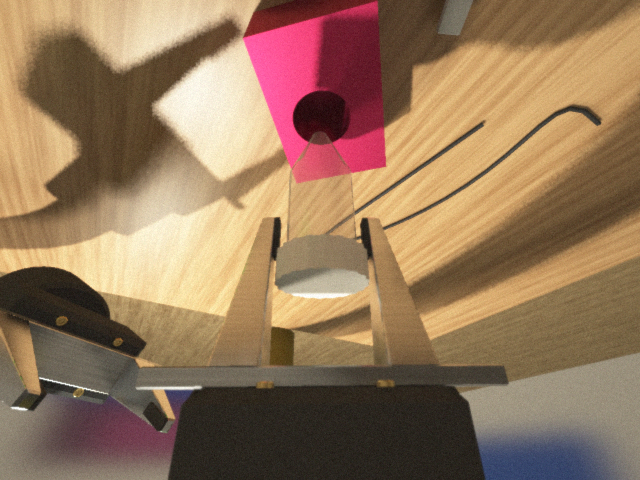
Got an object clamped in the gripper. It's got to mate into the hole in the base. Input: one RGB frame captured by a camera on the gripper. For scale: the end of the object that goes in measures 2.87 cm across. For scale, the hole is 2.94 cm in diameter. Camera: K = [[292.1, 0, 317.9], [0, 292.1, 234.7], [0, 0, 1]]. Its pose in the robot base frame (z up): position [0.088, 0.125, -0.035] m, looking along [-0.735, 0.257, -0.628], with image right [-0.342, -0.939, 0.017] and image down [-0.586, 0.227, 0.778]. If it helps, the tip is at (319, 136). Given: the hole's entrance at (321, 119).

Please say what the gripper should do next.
Swing the object's tail end 11° to the near side, pivoting on its tip. Move the object 1.2 mm right and 5.4 mm to the near side. Then push it straight in.
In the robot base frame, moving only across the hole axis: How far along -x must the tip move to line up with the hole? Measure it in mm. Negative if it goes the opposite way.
-4.8
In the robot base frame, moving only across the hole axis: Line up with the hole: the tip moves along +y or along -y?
-y
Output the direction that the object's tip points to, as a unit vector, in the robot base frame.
[0.17, -0.07, -0.98]
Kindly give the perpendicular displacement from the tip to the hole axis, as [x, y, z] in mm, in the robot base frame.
[4.8, -2.8, 0.0]
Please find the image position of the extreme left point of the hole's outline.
(292, 121)
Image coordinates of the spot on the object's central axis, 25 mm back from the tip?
(320, 175)
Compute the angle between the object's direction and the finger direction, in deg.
0°
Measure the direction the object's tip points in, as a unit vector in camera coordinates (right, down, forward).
[-0.01, -0.88, 0.47]
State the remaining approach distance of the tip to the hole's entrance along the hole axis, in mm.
6.7 mm
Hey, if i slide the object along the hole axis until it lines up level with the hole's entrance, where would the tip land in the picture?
(319, 129)
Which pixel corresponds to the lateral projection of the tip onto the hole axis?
(321, 126)
